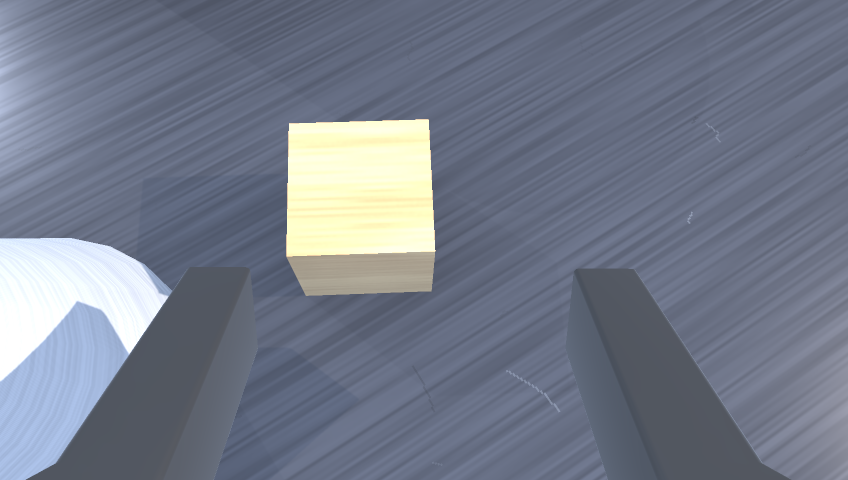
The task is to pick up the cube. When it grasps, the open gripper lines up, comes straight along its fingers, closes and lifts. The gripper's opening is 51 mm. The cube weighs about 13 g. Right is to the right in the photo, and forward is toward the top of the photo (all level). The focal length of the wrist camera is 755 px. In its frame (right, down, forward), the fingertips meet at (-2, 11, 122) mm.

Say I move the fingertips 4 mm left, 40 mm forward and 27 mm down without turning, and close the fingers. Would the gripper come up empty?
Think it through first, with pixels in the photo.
Open fingertips: (273, 157) and (512, 158)
Their height above the table: 15 mm
Way in: clear.
The fingers overlap it by 26 mm from their tips.
Width at the pads: 27 mm
Once gripped, the pads press on it head-on.
Weight: about 13 g
Center of mass: (364, 212)
The pads can hold that.
Answer: No.
